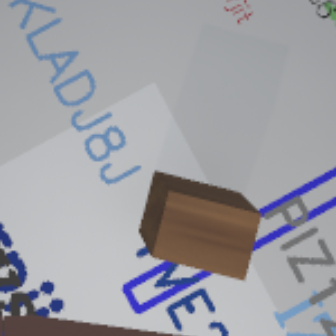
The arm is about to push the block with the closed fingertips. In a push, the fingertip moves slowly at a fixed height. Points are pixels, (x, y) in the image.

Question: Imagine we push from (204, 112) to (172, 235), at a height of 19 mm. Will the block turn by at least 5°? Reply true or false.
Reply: true

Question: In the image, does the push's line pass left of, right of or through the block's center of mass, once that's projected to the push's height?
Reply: Left of it

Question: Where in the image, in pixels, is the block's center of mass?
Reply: (197, 223)
